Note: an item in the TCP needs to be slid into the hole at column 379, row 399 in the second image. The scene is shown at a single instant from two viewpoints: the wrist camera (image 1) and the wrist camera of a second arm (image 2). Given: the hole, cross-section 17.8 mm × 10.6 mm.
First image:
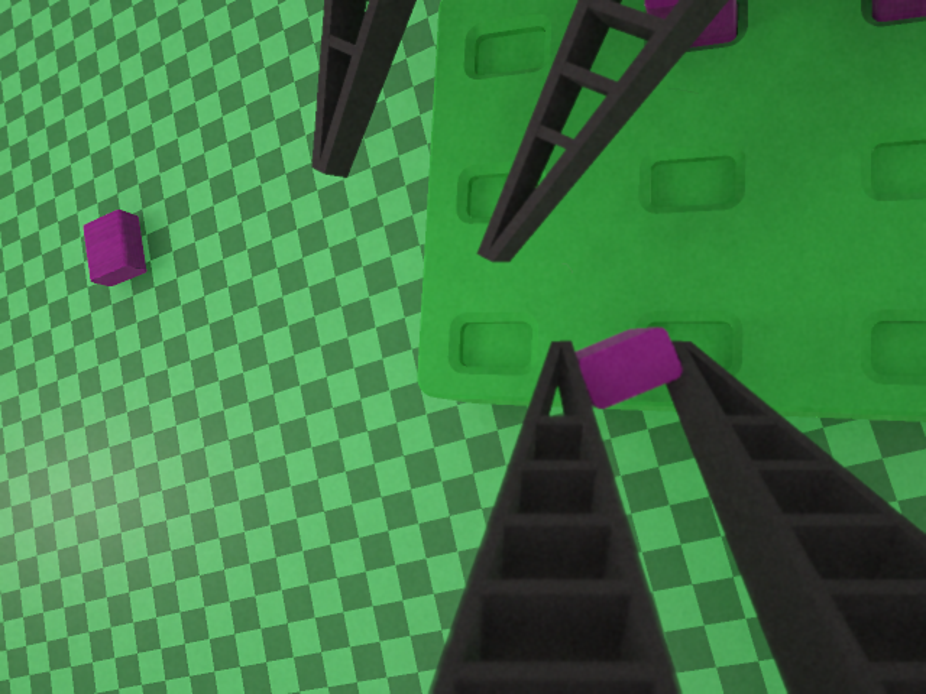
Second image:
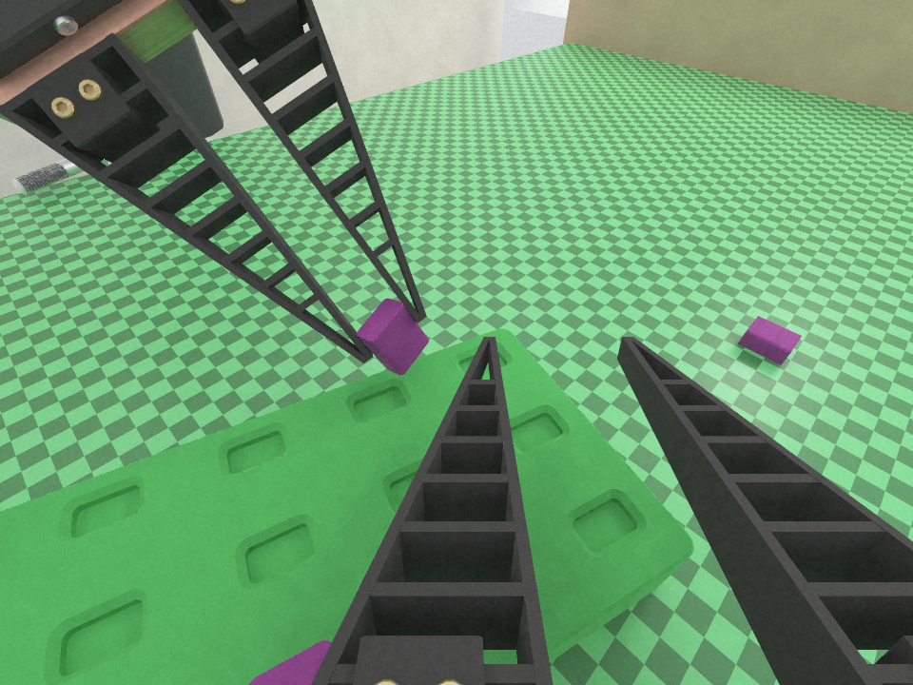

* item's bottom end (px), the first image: (606, 364)
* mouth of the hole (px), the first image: (687, 345)
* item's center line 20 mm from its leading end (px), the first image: (630, 368)
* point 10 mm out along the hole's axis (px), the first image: (682, 338)
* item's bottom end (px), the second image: (407, 354)
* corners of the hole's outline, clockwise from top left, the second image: (350, 398), (396, 381), (407, 401), (360, 420)
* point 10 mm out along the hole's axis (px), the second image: (375, 382)
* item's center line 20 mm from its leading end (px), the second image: (379, 319)
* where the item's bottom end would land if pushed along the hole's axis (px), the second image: (410, 375)
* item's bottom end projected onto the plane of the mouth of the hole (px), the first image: (616, 370)

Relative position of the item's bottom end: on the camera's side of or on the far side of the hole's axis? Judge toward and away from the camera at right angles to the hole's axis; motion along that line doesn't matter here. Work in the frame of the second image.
far side

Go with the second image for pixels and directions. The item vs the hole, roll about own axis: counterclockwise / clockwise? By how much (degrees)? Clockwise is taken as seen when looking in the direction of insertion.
counterclockwise, 24°

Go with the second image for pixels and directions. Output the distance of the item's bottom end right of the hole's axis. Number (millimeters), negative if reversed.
12.5

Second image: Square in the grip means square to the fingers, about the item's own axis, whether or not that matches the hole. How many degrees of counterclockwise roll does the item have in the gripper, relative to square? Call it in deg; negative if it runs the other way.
23

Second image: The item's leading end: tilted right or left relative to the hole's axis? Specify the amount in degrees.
right, 24°

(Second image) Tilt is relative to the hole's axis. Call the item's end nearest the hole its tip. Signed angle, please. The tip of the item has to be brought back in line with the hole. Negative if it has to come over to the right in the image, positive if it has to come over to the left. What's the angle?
24°
